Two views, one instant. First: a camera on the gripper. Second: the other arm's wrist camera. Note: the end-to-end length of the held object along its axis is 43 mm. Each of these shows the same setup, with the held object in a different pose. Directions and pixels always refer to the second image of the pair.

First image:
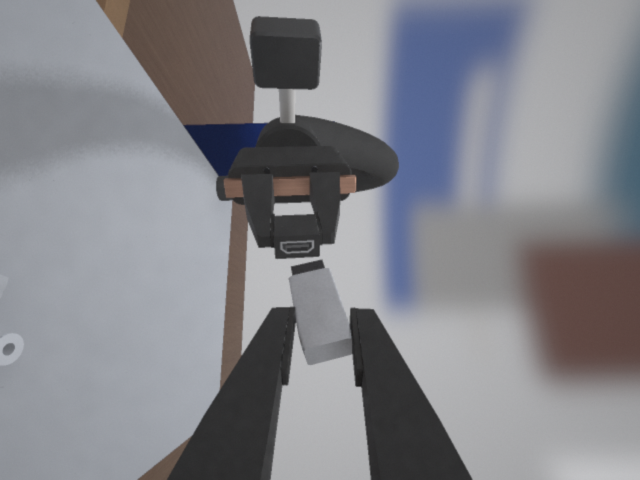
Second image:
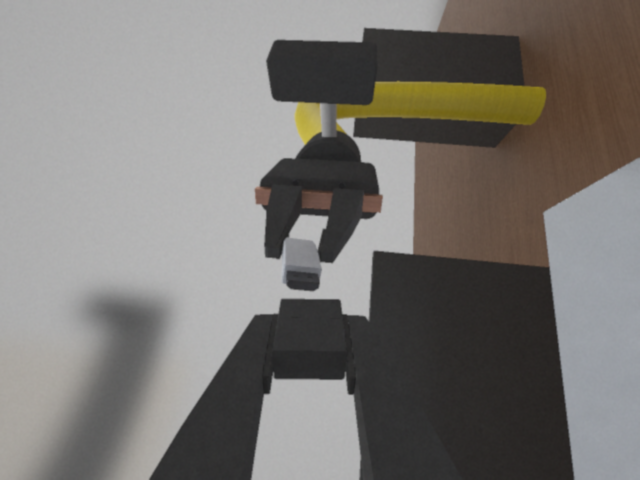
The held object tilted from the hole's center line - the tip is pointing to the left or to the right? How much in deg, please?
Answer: right, 5 deg

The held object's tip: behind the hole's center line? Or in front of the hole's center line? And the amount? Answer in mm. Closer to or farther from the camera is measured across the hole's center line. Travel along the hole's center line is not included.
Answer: 0 mm

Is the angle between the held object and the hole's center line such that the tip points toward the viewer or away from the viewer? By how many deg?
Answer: toward, 7 deg
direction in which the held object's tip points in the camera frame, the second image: [0.11, 0.36, -0.93]
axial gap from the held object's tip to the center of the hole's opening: 17 mm

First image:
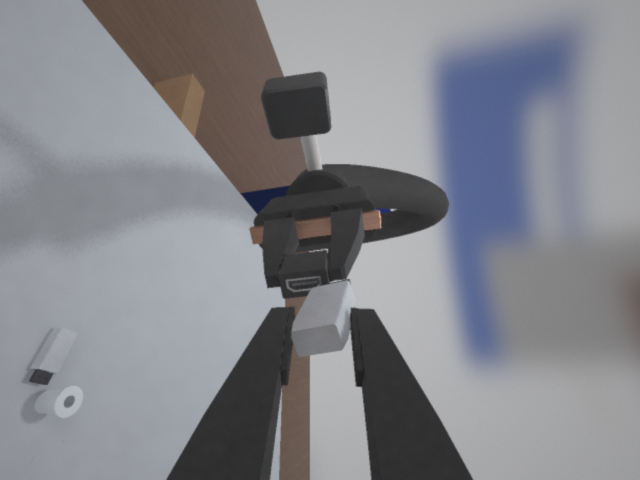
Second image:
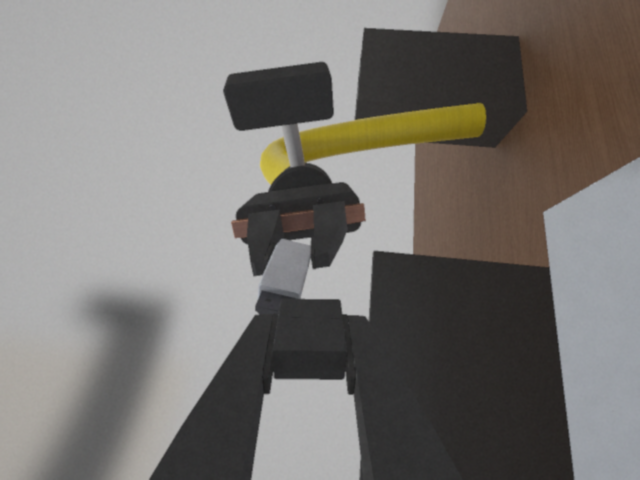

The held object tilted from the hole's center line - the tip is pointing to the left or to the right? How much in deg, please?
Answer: left, 7 deg

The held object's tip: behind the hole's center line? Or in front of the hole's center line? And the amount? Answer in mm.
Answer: behind, 4 mm

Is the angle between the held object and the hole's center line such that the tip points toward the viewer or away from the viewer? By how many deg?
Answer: away, 6 deg
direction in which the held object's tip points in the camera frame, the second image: [-0.13, 0.54, -0.83]
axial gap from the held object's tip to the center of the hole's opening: 1 mm

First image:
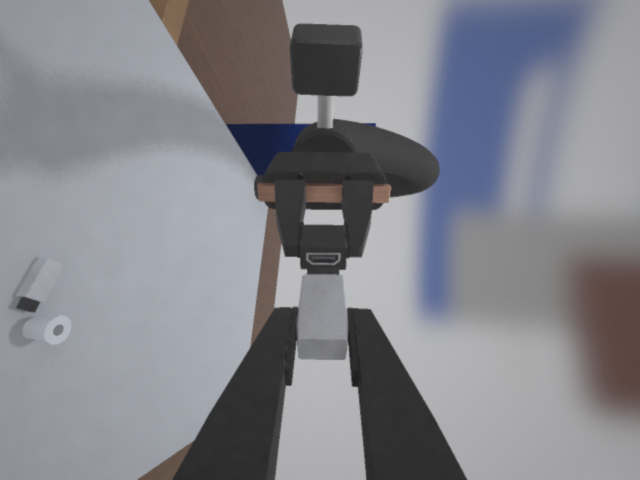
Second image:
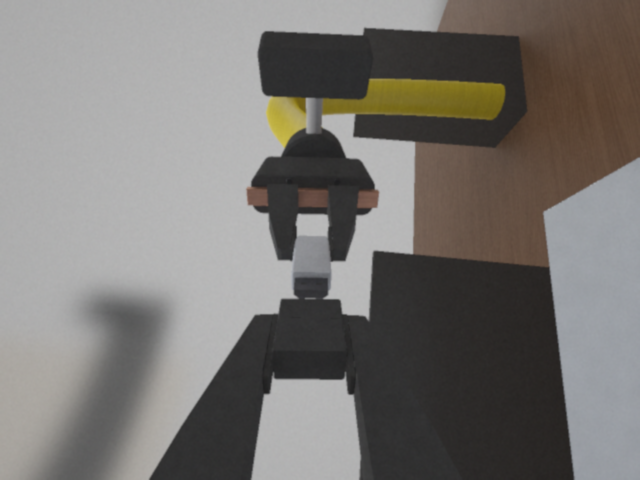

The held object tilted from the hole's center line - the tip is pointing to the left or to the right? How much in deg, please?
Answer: 0 deg

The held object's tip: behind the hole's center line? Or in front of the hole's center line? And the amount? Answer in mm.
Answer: 0 mm

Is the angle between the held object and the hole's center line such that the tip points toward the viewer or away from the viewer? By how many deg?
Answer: 0 deg
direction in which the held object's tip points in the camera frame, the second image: [0.01, 0.46, -0.89]
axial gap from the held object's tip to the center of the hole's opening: 11 mm

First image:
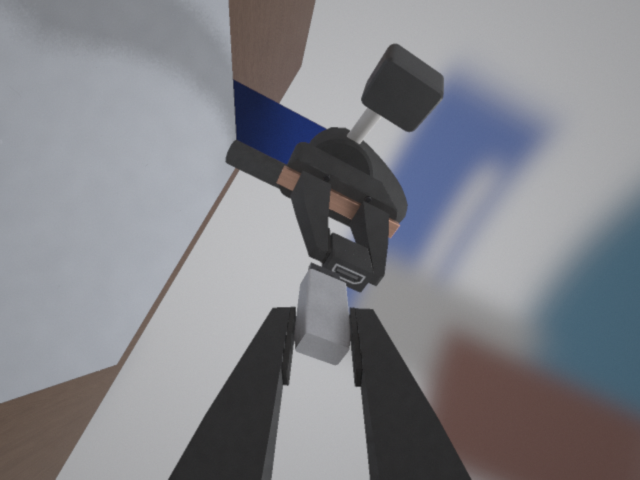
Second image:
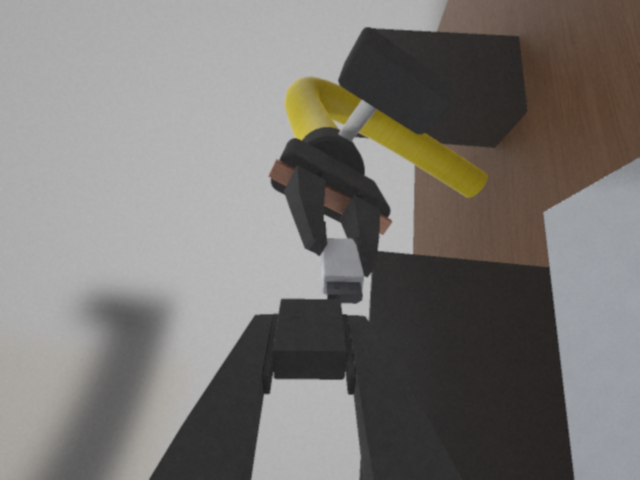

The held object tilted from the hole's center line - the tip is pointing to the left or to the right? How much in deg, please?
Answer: 0 deg

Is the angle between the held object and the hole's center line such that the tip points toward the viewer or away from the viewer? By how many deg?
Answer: 0 deg
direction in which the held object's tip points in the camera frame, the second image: [0.01, 0.46, -0.89]
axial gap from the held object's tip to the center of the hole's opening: 7 mm
